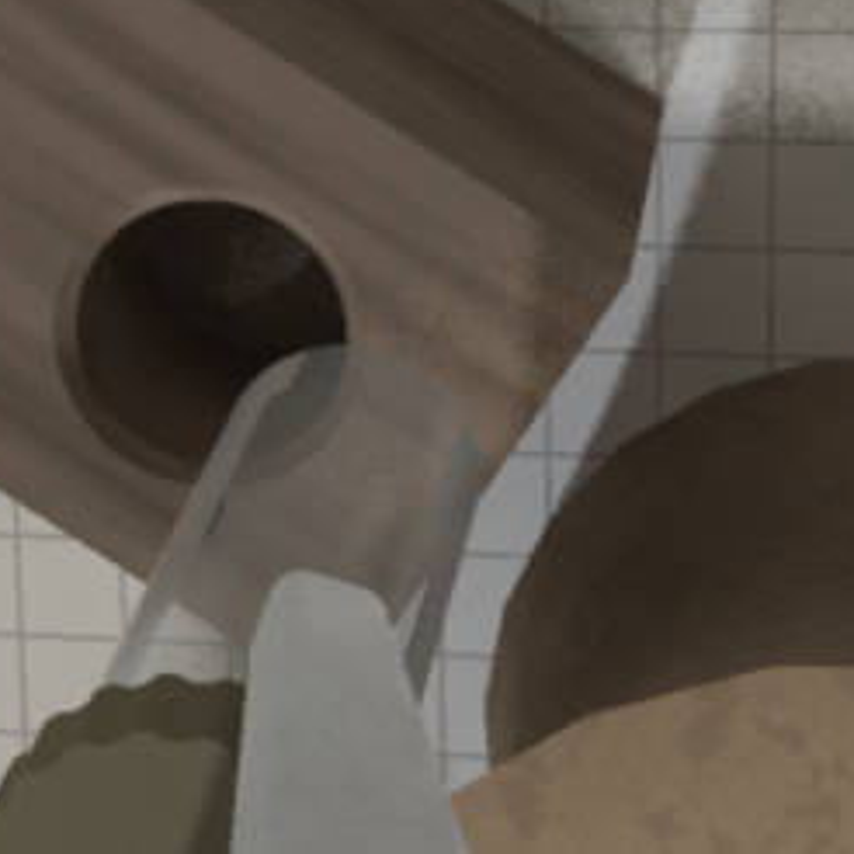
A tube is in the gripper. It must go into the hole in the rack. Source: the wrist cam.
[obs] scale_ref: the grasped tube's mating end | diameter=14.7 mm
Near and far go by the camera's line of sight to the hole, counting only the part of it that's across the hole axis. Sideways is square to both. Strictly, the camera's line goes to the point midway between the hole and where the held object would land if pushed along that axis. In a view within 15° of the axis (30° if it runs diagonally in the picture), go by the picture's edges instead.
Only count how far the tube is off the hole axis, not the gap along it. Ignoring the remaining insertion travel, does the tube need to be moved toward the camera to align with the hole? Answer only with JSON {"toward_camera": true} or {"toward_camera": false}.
{"toward_camera": false}
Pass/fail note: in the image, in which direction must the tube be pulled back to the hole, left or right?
Left
